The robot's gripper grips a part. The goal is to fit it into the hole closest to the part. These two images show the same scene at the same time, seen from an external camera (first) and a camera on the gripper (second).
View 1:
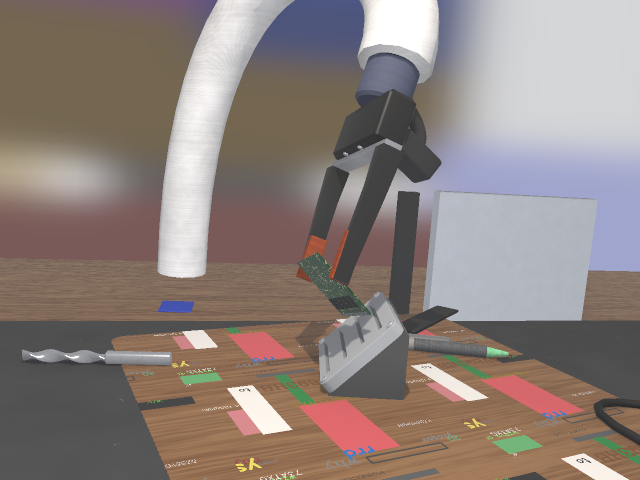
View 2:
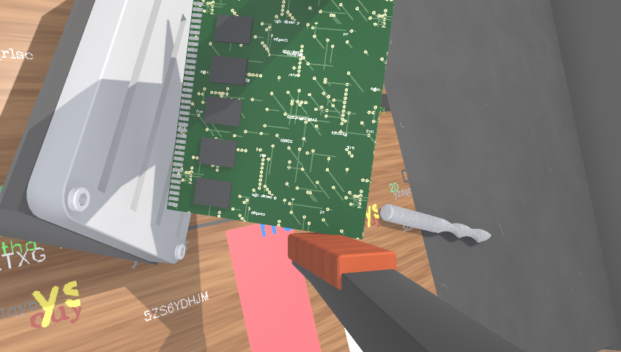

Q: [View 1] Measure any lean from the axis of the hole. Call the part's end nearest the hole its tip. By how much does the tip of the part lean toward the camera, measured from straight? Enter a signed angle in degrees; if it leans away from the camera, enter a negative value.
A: 4°
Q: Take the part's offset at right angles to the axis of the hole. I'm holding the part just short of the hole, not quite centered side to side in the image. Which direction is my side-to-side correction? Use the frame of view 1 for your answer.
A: Leftward.
